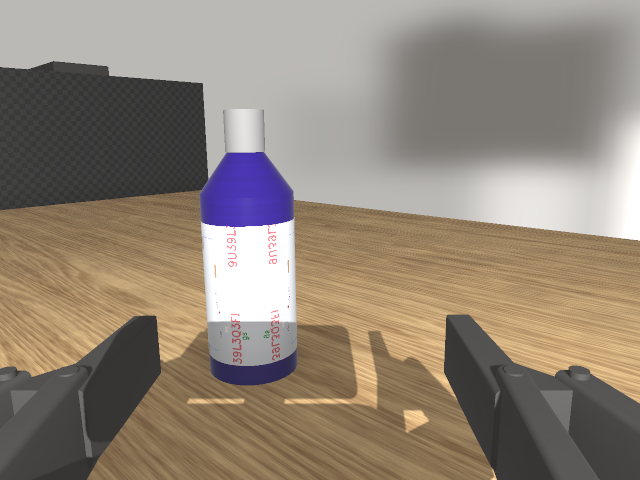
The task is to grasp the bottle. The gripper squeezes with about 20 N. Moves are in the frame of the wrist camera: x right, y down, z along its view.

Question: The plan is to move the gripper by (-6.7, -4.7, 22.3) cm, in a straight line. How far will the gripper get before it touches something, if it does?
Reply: About 21.2 cm

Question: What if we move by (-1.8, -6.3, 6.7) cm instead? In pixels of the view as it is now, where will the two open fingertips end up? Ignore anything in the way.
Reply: (168, 180) and (370, 178)

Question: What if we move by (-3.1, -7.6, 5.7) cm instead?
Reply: (133, 150) and (343, 147)
